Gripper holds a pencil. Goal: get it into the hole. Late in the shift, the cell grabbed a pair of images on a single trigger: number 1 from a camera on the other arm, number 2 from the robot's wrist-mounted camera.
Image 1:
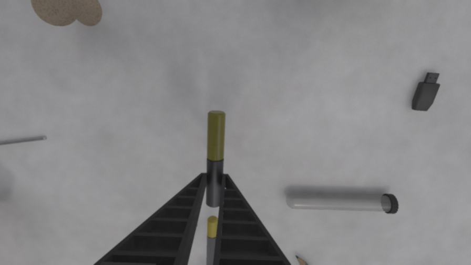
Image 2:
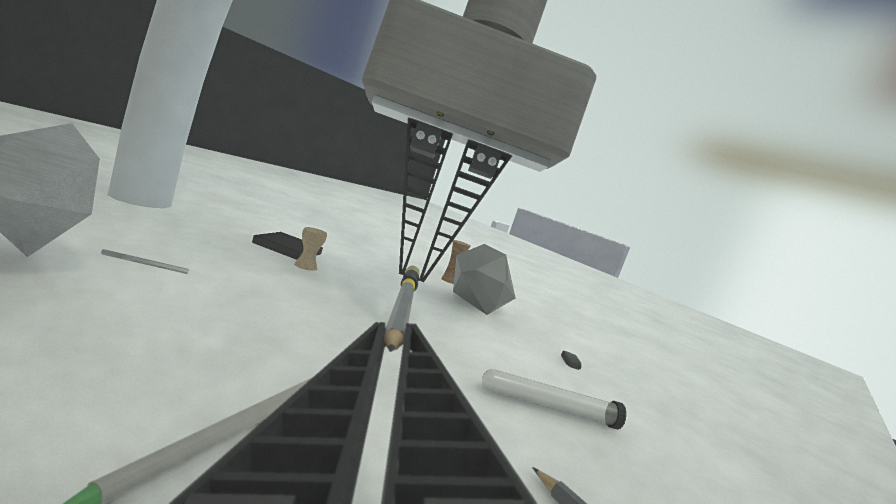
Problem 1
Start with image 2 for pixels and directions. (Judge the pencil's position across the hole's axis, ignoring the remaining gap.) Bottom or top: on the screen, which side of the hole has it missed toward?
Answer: top
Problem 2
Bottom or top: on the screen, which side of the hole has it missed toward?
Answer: top
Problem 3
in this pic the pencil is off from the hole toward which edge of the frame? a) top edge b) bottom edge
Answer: a
